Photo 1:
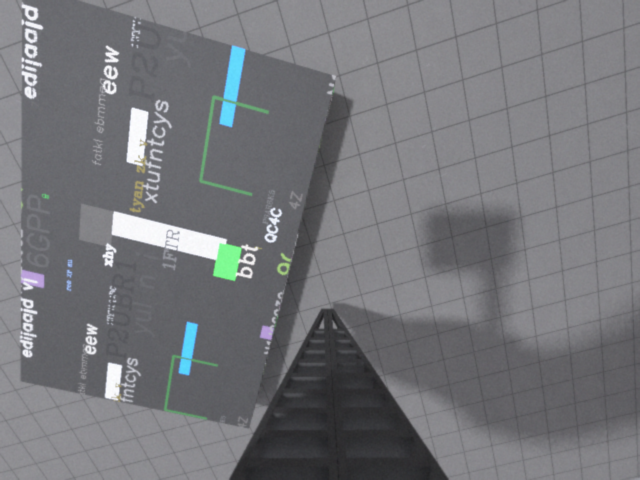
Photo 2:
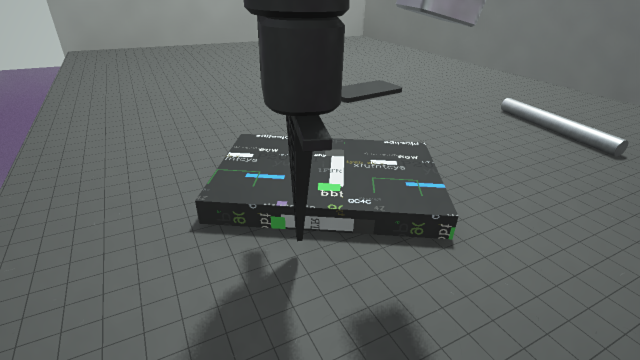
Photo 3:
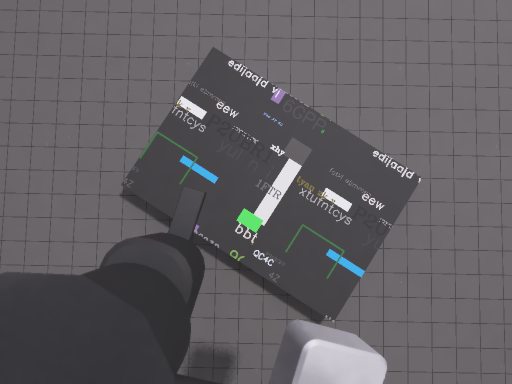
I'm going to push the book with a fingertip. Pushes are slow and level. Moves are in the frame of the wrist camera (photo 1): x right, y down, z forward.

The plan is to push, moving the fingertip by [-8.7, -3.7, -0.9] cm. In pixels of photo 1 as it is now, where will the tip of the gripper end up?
[180, 252]

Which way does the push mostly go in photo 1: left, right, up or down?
left

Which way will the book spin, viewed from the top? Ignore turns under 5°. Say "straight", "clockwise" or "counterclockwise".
straight

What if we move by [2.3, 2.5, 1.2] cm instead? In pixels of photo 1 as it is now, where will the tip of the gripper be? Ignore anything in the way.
[361, 344]

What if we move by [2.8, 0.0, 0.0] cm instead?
[371, 311]

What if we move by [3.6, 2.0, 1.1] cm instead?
[380, 337]

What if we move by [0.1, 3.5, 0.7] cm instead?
[329, 362]

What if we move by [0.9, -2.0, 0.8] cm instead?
[340, 277]
